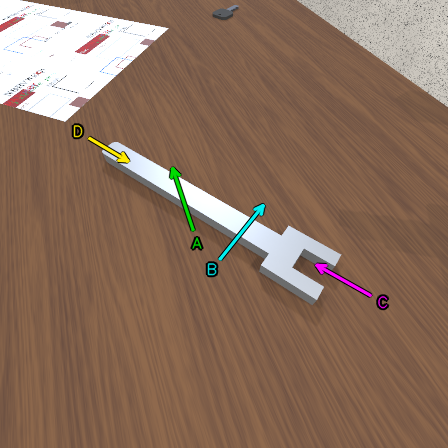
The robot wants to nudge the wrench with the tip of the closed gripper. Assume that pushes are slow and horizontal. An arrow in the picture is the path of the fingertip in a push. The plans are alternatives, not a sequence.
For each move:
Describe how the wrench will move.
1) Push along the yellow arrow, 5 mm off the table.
It slides along with almost no turn.
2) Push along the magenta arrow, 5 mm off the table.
It slides along with almost no turn.
